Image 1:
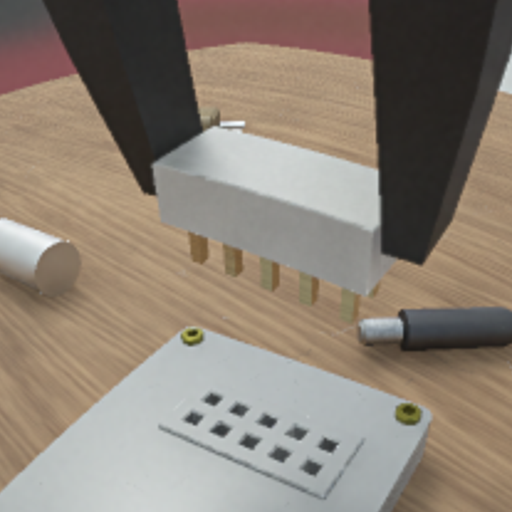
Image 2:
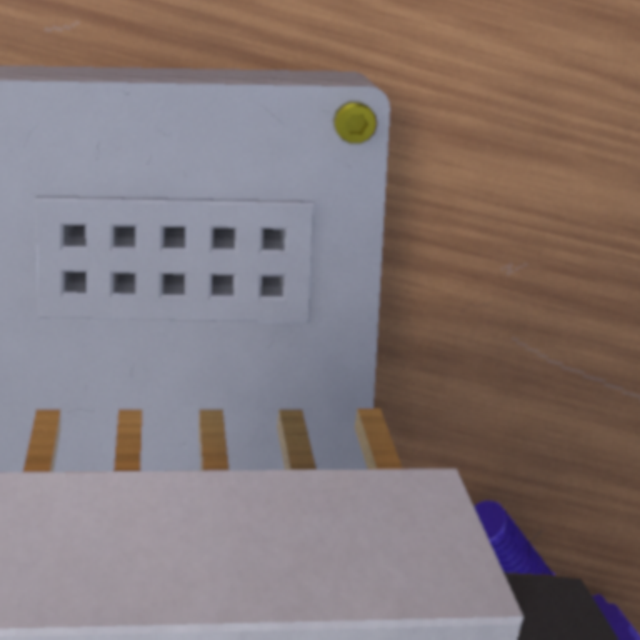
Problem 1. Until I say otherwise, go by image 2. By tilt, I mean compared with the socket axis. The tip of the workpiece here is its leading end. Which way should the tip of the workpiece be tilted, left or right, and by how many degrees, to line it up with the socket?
Right, 4.4 degrees
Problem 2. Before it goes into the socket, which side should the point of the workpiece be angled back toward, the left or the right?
It should be angled back toward the right.
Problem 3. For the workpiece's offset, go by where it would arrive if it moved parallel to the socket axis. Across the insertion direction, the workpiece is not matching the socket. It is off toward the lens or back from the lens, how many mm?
Toward the lens, 0.8 mm.
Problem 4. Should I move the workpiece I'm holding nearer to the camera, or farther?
I should move it farther.
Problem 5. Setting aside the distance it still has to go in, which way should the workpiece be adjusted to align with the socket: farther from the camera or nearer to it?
Farther
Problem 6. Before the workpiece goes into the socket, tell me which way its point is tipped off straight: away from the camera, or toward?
Toward
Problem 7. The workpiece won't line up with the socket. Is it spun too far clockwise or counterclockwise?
It's spun 2.0° too far clockwise.
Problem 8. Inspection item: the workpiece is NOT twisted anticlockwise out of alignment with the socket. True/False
True
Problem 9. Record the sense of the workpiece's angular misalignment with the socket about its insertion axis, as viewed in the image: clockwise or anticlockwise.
clockwise
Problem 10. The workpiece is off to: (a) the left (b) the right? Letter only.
b
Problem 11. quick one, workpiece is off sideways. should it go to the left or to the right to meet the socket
to the left
